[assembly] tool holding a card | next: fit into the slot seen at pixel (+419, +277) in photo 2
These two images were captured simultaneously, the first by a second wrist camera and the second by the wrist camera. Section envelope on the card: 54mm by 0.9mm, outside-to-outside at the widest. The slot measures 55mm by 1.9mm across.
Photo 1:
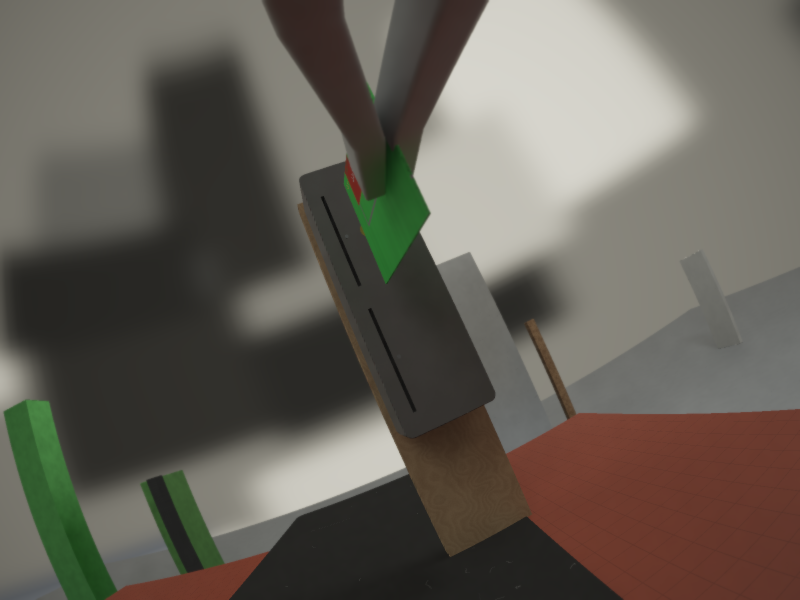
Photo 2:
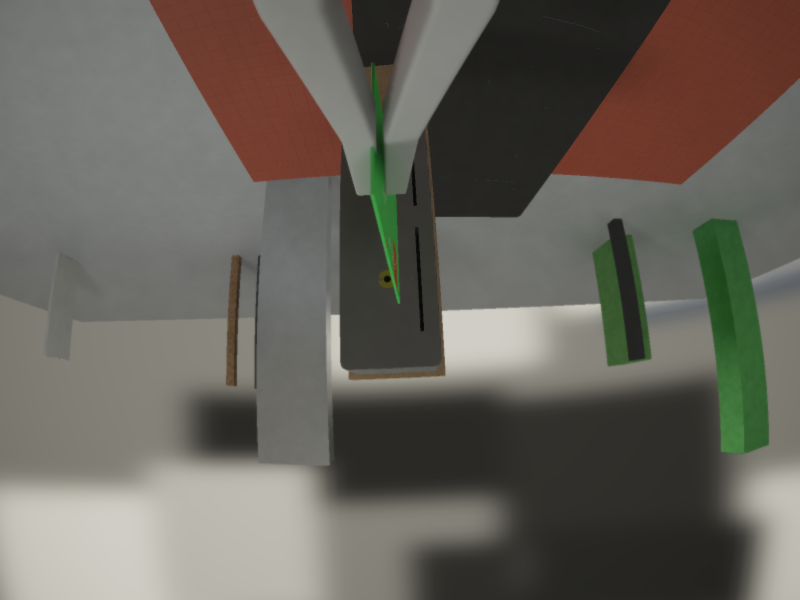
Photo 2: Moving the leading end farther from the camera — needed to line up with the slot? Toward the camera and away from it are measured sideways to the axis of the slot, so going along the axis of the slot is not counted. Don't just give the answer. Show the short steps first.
Photo 2: leading end at [397, 248], slot at [419, 277]
Photo 1: leading end at [364, 232], slot at [340, 239]
Let g be the gap along the axis, d the offset away from photo 2's camera, and s the offset to the right in photo 2
s ≈ -8.4 mm
In photo 2 it looks 14.2 mm out along the axis: 0.29 g + 0.96 d + 0.07 s = 14.2
In photo 1 it looks 2.9 mm out along the axis: 0.41 g - 0.83 d - 0.39 s = 2.9
Solving: g = 18.8 mm, d = 9.7 mm
=> no
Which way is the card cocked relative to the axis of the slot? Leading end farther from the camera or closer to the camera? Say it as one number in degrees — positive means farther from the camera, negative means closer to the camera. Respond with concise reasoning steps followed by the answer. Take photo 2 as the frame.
Leading end at [397, 248]
50 mm back along its center line: [385, 187]
If it were straight, that would be at [385, 199]
The difference has a component of 12.0 px farther from the camera
At about 2.44 px/mm, that's 12.0 / 2.44 = 4.9 mm
Its tail end leans asin(4.9 / 50) = 6° that way, so its leading end points closer to the camera
=> -6
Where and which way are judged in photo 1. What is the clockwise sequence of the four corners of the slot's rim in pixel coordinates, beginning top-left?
[320, 197], [324, 196], [361, 284], [357, 285]
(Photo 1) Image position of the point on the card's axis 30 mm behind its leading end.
[370, 207]
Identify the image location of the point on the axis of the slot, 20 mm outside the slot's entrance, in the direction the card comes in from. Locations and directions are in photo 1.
[339, 221]
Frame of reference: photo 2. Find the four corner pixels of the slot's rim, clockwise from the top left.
[414, 227], [418, 227], [424, 330], [420, 330]
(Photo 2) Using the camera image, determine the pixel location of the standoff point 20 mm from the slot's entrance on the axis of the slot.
[418, 264]
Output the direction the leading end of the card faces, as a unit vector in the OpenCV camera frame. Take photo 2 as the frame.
[0.08, 0.33, 0.94]
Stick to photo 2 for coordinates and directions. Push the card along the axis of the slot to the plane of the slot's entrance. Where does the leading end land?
[400, 261]
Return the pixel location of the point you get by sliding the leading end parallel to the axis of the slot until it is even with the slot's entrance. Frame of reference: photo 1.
[363, 247]
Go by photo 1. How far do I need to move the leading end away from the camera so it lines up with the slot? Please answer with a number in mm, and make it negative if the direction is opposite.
+4.4
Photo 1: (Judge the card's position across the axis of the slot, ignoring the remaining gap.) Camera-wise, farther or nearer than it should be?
Nearer
